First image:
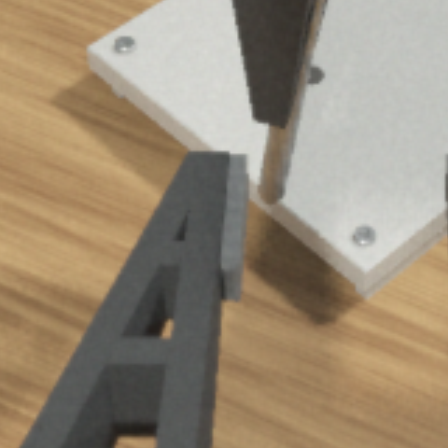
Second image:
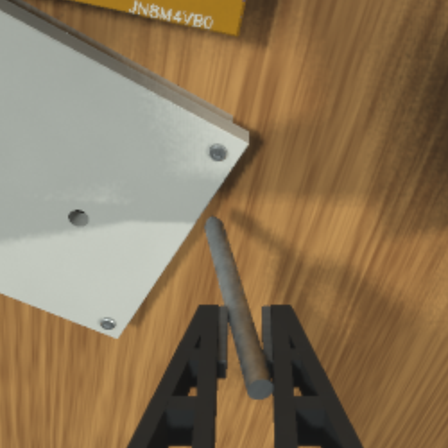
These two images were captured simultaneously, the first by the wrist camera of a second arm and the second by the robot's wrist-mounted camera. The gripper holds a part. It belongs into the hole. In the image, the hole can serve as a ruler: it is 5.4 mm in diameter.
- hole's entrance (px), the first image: (311, 75)
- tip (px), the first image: (270, 197)
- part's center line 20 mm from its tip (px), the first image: (280, 142)
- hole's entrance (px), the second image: (78, 218)
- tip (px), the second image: (212, 221)
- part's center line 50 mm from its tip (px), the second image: (244, 335)
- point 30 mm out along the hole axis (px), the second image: (58, 293)
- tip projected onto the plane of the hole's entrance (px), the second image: (213, 213)
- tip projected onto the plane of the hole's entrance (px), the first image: (270, 209)
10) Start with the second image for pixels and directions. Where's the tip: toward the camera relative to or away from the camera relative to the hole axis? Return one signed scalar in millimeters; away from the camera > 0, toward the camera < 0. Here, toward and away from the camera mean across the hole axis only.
-9
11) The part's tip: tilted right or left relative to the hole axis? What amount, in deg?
left, 8 degrees
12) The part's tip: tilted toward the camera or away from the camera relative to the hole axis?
away
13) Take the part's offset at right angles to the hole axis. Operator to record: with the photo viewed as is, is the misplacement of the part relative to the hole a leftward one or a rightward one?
Rightward
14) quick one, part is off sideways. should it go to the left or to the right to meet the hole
to the left
